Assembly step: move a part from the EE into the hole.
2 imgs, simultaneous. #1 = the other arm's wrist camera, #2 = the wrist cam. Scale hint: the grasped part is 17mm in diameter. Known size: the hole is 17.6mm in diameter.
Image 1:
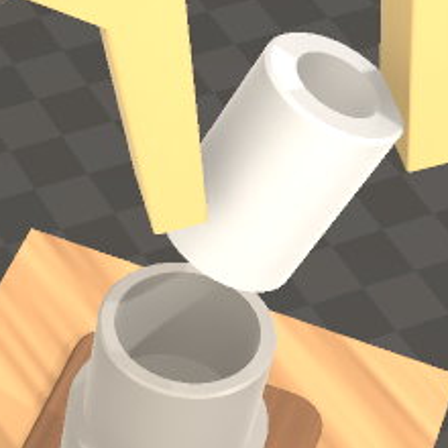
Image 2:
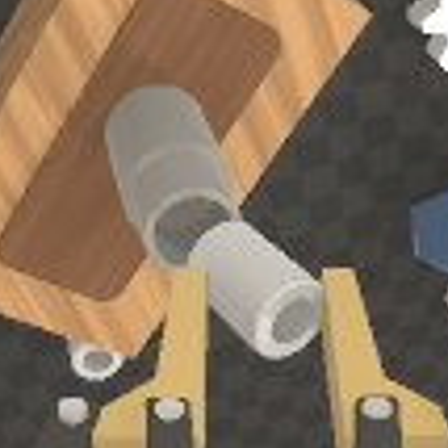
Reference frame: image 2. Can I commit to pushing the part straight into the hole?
No. Swing the part's tail end 19° left and 6° closer to the camera, pivoting on its leading end. Move the part 4 mm left and 1 mm farther from the camera. Then push it straight in.
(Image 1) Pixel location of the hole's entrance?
(187, 326)
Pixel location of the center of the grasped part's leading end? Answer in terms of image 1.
(227, 236)
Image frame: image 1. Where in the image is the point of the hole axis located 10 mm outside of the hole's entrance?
(200, 269)
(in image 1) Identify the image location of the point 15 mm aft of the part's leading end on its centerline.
(295, 143)
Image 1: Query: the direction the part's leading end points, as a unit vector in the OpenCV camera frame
[-0.36, 0.60, 0.71]
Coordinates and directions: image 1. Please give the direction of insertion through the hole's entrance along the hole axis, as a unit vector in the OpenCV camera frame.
[-0.02, 0.61, 0.79]
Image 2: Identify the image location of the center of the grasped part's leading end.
(222, 258)
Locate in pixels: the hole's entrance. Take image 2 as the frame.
(193, 233)
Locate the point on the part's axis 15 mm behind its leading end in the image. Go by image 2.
(265, 297)
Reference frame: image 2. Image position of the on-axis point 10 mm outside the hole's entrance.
(203, 259)
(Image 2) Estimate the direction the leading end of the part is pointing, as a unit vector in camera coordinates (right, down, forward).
[-0.55, -0.51, 0.67]
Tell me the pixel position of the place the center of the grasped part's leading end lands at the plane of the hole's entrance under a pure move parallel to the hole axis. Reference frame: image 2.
(208, 223)
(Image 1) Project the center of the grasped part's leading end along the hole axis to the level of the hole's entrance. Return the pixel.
(208, 311)
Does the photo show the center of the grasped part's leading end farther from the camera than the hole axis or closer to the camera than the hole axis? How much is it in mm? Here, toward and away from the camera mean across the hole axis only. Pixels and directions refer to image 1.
3 mm farther
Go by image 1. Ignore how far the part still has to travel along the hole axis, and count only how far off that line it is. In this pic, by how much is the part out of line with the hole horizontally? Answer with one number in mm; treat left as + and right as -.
-2 mm
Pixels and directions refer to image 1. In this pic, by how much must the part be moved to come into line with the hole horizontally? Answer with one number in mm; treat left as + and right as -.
+2 mm
